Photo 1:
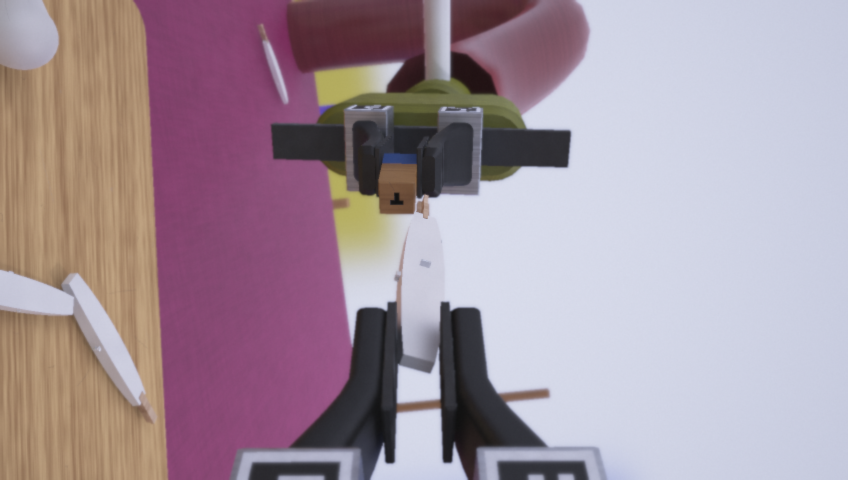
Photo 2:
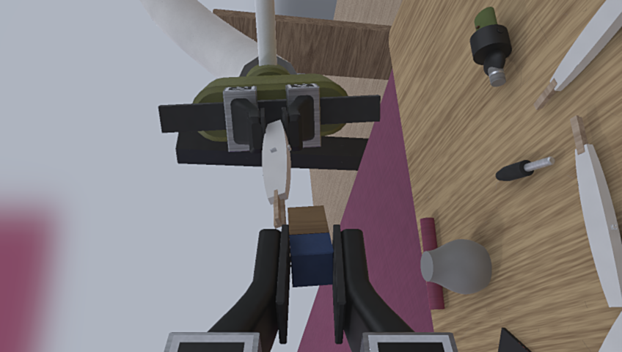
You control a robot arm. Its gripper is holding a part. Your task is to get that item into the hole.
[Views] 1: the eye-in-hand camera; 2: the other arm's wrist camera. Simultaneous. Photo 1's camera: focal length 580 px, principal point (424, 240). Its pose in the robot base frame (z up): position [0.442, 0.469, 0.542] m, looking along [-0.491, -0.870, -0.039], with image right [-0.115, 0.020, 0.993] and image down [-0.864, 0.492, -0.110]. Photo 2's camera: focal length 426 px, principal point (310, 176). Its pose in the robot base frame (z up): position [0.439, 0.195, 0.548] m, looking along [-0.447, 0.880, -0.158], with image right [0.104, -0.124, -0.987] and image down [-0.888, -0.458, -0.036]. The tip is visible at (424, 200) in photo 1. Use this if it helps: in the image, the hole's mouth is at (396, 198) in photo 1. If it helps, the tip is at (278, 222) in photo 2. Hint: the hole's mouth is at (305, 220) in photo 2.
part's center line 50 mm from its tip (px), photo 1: (420, 285)
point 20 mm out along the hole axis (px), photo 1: (392, 230)
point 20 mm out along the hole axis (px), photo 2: (301, 190)
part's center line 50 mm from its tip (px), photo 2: (276, 151)
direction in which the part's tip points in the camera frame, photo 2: [0.09, 0.50, -0.86]
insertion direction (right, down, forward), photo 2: [0.09, 0.46, -0.89]
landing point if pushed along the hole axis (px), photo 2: (278, 223)
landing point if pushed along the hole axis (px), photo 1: (424, 199)

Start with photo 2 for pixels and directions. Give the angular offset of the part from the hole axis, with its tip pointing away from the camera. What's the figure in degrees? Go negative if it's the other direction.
2.7

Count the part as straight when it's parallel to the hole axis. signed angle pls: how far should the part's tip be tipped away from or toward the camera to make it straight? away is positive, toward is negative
-2.7°

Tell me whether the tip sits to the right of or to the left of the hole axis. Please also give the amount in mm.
left, 8.6 mm

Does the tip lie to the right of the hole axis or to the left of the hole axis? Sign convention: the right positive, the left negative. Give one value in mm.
-8.6

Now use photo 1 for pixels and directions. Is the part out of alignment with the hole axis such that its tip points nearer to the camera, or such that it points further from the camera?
further

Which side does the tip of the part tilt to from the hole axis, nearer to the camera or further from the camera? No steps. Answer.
further
